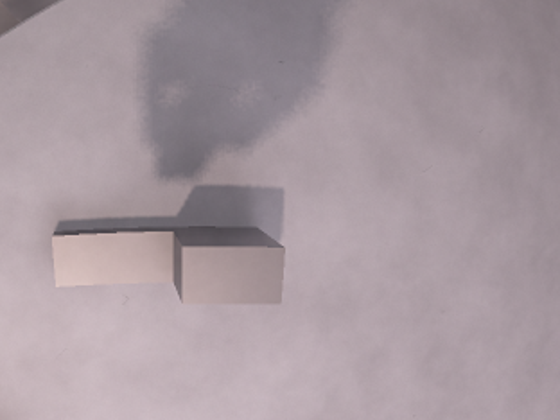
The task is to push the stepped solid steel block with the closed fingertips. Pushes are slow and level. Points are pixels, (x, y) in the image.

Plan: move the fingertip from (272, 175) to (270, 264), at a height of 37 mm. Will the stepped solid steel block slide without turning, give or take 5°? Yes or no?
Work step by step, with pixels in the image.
In the image, it goes mostly down.
The center of mass is at (194, 260). Projected to the push's height, it's at (198, 266).
The push's line passes right of the center of mass.
Pushing down, right of the center of mass, turns it clockwise.
Answer: No
